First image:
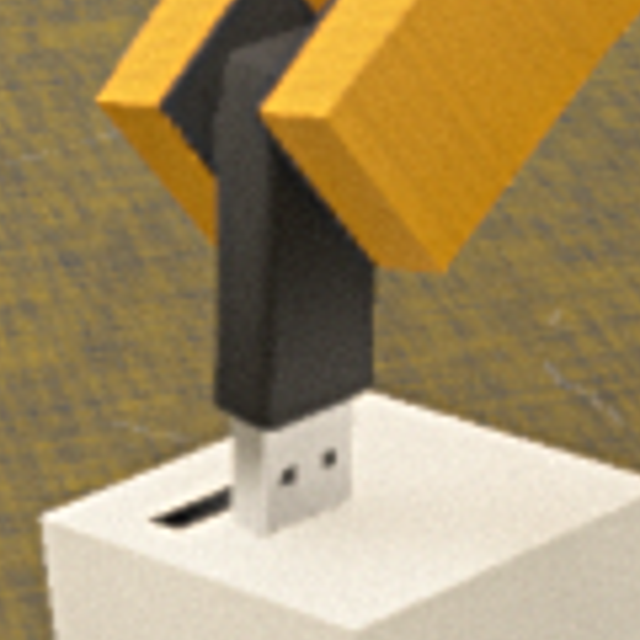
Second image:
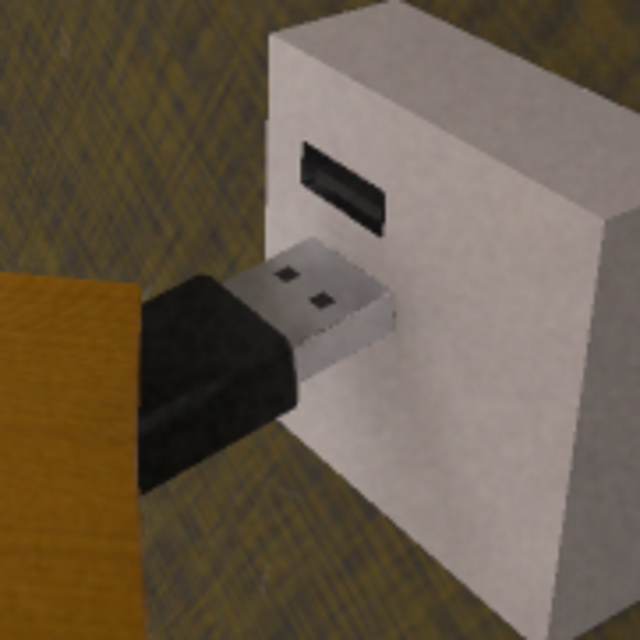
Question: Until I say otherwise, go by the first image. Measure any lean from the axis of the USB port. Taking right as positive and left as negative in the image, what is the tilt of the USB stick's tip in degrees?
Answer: -5°
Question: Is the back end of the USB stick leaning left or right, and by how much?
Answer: Right, 5°
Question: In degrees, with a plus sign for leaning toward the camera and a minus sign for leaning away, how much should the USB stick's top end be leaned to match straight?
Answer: -6°
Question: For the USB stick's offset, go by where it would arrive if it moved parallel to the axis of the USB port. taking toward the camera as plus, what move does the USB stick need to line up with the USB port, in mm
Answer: -4.3 mm
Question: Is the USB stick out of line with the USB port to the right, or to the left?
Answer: right
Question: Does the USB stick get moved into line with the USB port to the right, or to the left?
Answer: left
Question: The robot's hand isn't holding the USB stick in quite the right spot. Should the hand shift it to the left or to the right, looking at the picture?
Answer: It should shift it to the left.
